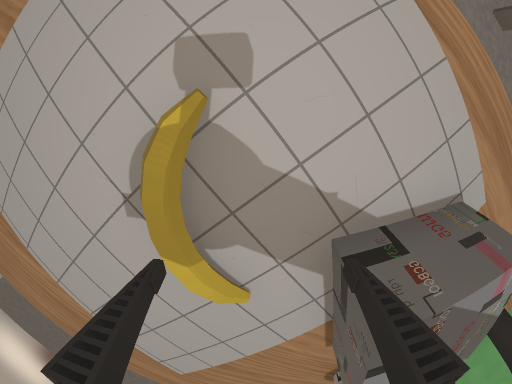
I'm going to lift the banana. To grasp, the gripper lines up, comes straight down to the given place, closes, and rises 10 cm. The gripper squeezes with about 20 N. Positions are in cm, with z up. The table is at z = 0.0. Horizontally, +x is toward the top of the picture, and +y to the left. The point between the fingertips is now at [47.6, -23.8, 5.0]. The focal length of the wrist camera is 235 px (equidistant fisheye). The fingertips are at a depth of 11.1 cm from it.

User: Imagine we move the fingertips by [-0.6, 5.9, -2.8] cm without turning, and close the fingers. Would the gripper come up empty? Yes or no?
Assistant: Yes

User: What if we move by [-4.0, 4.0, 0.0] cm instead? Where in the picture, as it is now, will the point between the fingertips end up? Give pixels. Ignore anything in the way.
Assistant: [188, 316]

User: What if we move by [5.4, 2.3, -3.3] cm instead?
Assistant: [211, 147]

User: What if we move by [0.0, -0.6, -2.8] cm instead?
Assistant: [263, 239]

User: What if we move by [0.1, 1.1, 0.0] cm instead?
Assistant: [232, 268]

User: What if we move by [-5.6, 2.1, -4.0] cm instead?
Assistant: [227, 291]

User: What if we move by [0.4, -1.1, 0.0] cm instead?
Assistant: [277, 262]

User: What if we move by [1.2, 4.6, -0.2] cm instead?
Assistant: [161, 244]

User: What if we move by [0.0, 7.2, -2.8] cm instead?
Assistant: [141, 235]
